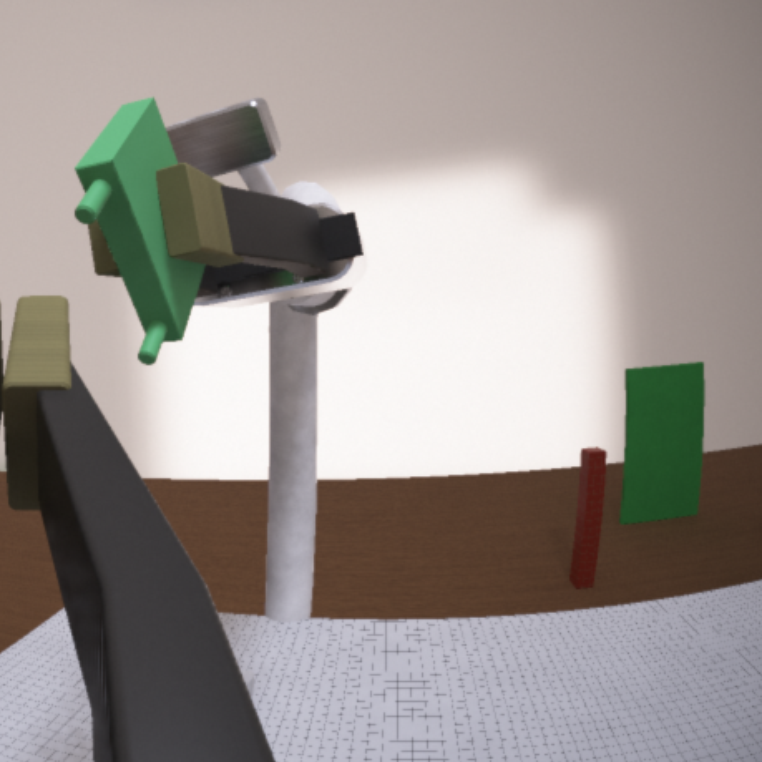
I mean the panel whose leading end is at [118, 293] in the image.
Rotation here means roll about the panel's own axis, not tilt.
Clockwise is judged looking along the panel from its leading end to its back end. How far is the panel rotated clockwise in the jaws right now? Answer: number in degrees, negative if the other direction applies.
6
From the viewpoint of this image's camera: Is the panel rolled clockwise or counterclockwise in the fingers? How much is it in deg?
Clockwise, 6°
